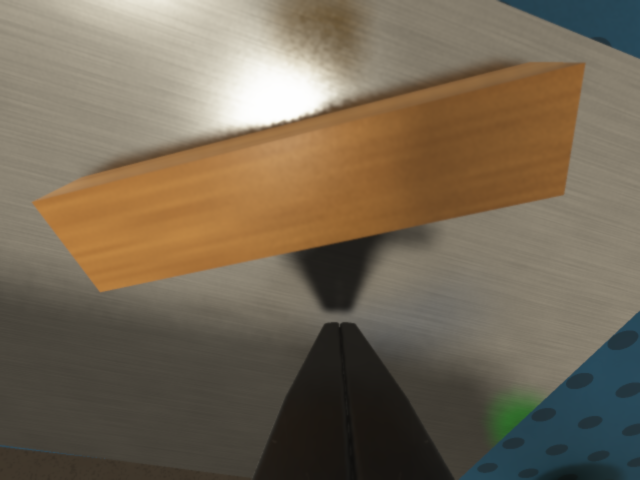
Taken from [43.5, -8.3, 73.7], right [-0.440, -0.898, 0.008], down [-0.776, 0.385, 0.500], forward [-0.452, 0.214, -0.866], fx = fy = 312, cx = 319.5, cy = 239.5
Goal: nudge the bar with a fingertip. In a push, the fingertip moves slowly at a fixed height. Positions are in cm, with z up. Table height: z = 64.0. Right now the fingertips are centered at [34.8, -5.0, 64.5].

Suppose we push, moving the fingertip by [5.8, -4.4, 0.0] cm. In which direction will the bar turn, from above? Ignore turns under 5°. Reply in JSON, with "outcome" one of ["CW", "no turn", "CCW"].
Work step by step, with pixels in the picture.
The push goes from [339, 326] to [396, 147].
In the picture, it goes mostly up.
The center of mass is at [299, 185]. Projected to the push's height, it's at [300, 179].
The push's line passes right of the center of mass.
Pushing up, right of the center of mass, turns it counterclockwise.
Answer: {"outcome": "CCW"}

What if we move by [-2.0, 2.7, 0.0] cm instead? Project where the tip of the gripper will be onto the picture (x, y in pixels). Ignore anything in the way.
[302, 373]
